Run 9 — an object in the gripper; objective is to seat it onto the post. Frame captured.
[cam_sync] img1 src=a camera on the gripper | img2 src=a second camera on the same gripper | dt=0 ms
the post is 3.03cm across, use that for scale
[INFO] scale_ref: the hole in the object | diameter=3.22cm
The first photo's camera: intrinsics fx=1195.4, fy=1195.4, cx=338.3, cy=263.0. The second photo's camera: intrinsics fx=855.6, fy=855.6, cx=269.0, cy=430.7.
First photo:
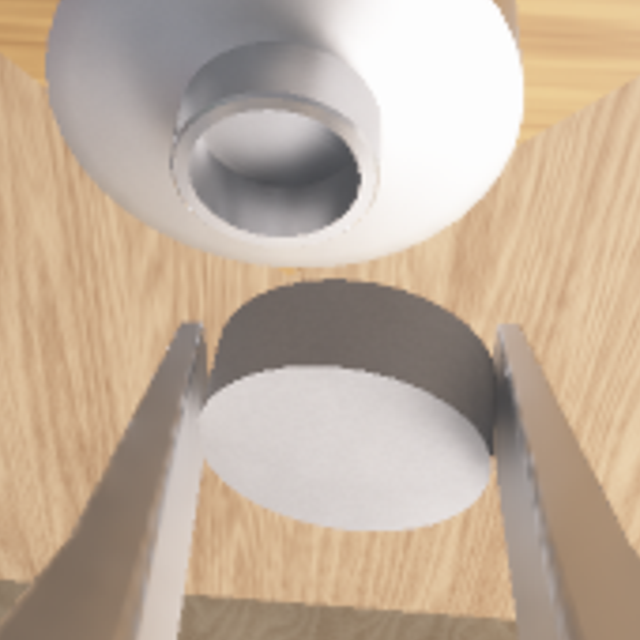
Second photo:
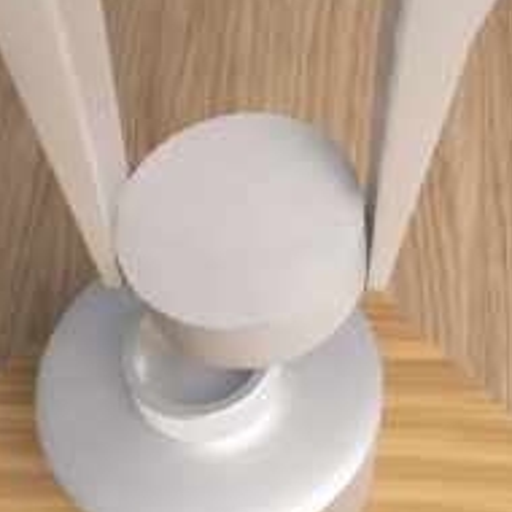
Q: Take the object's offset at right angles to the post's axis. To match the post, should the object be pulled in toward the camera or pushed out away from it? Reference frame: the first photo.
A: Pulled in

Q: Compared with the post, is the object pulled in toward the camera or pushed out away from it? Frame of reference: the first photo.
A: Pushed out

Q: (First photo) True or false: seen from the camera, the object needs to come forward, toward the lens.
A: True

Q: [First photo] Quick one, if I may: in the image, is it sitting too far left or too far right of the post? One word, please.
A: right

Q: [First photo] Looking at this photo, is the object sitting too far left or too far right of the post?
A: It's sitting too far right.

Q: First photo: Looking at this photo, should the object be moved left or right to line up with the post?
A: It should be moved left.

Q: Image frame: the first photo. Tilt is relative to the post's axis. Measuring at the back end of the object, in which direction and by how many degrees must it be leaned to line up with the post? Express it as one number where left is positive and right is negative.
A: -5°

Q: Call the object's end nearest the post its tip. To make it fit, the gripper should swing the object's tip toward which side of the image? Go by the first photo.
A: Left

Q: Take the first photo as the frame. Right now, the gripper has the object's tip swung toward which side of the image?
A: Right
